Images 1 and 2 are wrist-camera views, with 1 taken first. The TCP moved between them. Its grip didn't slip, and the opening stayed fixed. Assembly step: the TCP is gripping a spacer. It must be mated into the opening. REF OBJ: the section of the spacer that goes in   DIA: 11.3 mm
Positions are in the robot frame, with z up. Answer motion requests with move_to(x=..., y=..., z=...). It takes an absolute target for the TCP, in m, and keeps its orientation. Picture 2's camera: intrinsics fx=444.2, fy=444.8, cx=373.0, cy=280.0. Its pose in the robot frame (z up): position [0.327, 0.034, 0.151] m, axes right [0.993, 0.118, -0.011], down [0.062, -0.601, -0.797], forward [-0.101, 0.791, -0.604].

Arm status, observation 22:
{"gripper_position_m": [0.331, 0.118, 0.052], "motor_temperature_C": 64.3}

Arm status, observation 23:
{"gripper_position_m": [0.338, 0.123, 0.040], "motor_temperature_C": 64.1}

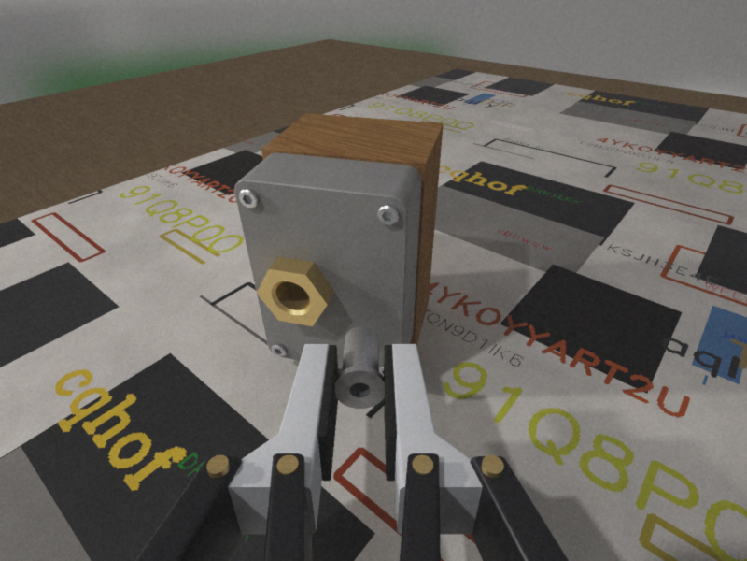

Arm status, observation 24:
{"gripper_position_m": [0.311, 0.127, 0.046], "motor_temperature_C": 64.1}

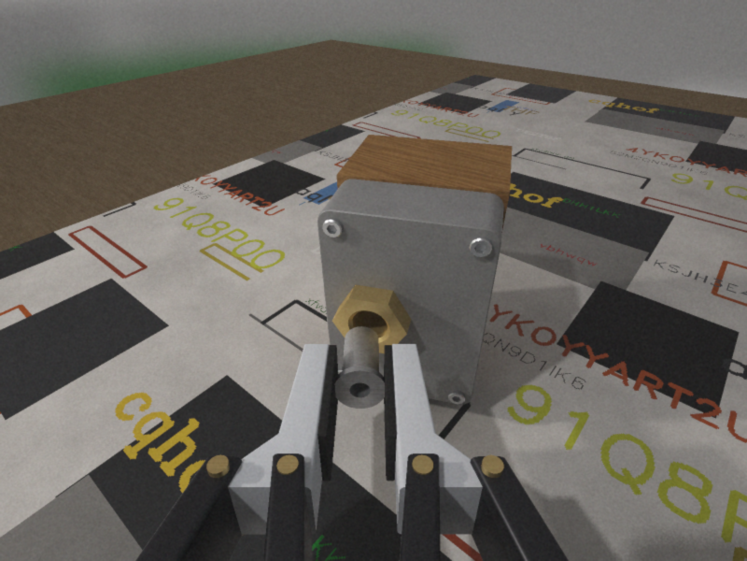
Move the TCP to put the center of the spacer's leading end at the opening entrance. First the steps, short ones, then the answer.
Now at [0.311, 0.127, 0.046]
Move by [0.002, 0.003, 0.004]
x: 0.311 + 0.002 = 0.313
y: 0.127 + 0.003 = 0.130
z: 0.046 + 0.004 = 0.050
=> move_to(x=0.313, y=0.130, z=0.050)
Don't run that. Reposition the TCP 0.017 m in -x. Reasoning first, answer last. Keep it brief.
Now at [0.311, 0.127, 0.046]
Move by [-0.017, 0.000, 0.000]
x: 0.311 - 0.017 = 0.294
y: 0.127 + 0.000 = 0.127
z: 0.046 + 0.000 = 0.046
=> move_to(x=0.294, y=0.127, z=0.046)
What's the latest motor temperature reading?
64.1 C
